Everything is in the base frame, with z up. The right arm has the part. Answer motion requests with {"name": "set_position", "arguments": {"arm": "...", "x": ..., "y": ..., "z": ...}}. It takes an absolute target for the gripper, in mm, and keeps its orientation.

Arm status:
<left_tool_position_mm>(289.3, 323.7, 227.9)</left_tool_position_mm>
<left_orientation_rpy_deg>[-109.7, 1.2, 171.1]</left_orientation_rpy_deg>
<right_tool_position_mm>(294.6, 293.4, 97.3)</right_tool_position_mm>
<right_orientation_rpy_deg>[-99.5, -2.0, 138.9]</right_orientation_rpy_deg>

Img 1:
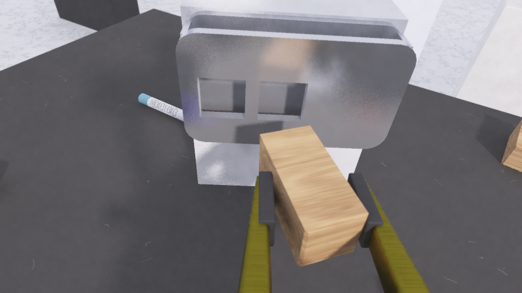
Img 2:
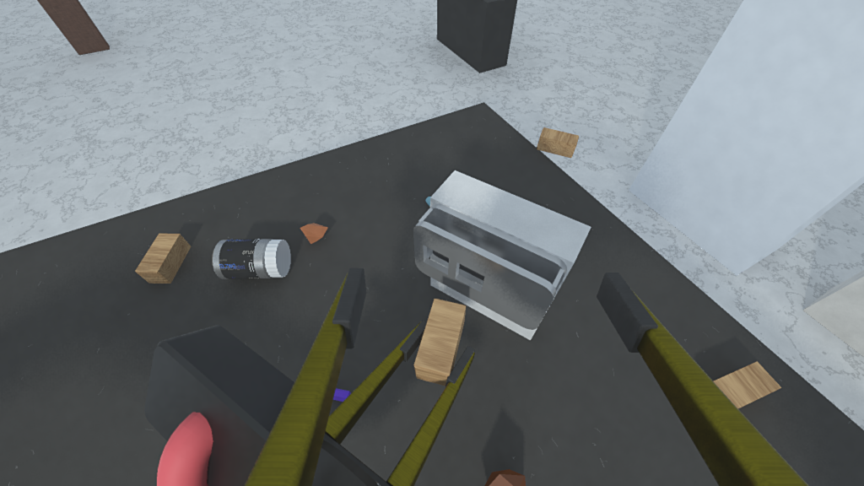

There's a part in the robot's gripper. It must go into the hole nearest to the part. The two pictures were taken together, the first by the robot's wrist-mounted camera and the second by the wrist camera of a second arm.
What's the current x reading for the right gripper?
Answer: 294.6 mm
